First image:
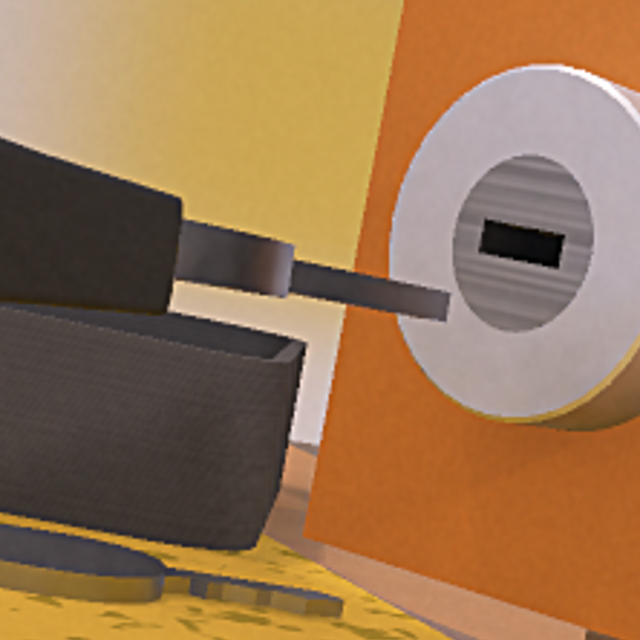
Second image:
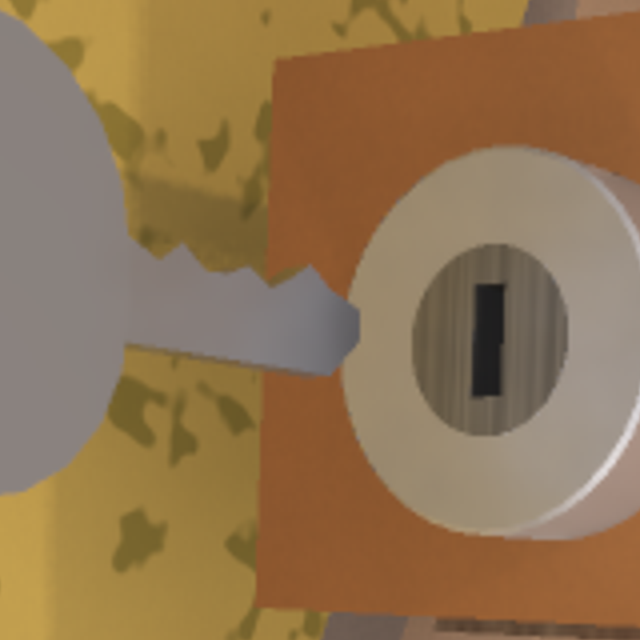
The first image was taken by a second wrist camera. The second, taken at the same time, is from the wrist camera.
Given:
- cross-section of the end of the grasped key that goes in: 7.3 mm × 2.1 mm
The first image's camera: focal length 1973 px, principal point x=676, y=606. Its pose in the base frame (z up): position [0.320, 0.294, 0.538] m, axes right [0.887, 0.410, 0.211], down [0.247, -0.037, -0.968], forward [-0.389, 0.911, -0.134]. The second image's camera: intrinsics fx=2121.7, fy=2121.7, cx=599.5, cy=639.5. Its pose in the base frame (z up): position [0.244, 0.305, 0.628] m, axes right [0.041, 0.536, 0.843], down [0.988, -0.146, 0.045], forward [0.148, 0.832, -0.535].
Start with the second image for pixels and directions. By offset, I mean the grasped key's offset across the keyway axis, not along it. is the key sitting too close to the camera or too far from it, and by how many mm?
too far from the camera, 6 mm
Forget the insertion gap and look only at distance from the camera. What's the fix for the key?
Move it toward the camera.
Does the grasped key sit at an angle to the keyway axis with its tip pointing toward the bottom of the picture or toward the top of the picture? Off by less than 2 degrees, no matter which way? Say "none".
none
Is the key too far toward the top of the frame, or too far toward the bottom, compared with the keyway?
Too far toward the bottom
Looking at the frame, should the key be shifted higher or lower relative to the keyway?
Higher
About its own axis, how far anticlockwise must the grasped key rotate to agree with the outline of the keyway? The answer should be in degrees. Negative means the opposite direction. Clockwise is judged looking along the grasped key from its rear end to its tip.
-2.6
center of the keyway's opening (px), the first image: x=521, y=243
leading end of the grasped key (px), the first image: x=436, y=306
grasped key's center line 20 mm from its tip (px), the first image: x=237, y=266
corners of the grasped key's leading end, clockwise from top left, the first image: x=426, y=290, x=450, y=293, x=445, y=322, x=422, y=318
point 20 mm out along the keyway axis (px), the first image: x=342, y=197
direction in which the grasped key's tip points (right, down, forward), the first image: [0.54, 0.00, 0.84]
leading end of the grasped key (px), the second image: x=347, y=327
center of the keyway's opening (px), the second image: x=488, y=340
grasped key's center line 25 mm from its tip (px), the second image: x=70, y=272
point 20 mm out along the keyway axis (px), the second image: x=299, y=301
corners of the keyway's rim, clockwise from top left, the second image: x=475, y=284, x=505, y=282, x=501, y=396, x=470, y=397
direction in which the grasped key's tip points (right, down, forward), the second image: [0.54, 0.00, 0.84]
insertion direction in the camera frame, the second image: [0.54, 0.00, 0.84]
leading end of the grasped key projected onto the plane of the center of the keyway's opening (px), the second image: x=420, y=341
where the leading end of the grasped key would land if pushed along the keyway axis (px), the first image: x=504, y=320
